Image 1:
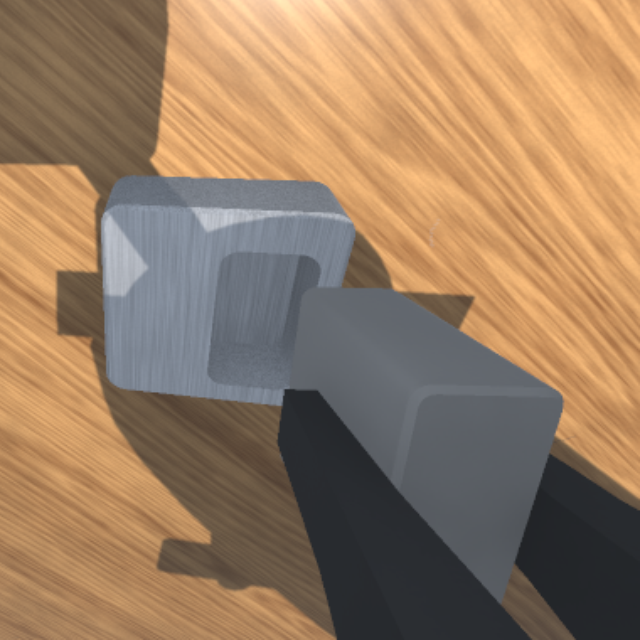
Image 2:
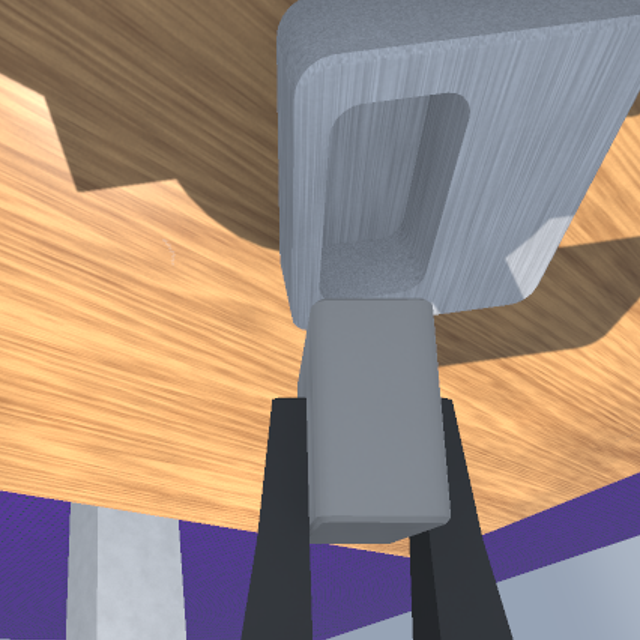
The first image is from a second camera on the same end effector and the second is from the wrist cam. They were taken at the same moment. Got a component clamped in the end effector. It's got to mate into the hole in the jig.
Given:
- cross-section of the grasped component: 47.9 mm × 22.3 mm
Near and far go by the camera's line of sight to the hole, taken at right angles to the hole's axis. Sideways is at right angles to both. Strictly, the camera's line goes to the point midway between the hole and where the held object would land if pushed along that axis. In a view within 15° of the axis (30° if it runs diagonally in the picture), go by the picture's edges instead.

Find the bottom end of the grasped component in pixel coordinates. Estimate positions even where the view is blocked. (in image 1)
(335, 378)

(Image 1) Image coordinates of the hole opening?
(258, 326)

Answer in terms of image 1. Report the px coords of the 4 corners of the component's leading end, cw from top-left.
(304, 289), (394, 291), (362, 459), (281, 457)

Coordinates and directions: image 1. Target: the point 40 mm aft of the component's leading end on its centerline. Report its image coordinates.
(456, 522)

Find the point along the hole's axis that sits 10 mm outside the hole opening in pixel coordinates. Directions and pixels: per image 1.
(263, 348)

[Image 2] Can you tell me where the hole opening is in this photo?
(383, 215)

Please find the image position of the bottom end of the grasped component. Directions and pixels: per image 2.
(353, 349)

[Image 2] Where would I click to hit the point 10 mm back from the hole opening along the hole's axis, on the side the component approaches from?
(394, 244)

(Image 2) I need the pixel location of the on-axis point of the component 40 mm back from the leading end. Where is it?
(361, 533)

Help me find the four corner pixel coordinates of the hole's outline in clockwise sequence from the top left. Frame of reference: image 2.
(331, 107), (477, 88), (420, 289), (318, 303)

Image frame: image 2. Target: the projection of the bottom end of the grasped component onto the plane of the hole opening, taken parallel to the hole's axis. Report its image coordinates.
(327, 255)

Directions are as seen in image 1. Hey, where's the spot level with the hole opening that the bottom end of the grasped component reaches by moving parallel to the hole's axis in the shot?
(307, 303)

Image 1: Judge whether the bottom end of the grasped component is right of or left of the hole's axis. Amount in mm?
Right, 15.3 mm

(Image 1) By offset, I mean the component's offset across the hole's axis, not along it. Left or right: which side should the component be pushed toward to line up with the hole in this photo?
left

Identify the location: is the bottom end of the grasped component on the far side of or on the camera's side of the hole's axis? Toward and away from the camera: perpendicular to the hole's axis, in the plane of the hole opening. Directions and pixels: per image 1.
Camera's side

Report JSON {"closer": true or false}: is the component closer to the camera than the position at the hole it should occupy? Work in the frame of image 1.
{"closer": true}

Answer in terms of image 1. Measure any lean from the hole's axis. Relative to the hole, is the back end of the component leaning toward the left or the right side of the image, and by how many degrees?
Toward the right side, 13 degrees

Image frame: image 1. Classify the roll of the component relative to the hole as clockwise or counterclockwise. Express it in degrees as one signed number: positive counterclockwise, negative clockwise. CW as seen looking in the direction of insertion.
-1

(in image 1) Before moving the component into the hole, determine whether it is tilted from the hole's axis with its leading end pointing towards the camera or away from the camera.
Away

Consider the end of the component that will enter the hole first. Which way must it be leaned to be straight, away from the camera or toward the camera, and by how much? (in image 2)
Away from the camera, 11°

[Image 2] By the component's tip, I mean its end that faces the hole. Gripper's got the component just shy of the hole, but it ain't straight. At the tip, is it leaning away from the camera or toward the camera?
Toward

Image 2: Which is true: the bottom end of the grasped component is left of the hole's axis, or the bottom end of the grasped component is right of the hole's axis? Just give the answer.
Left
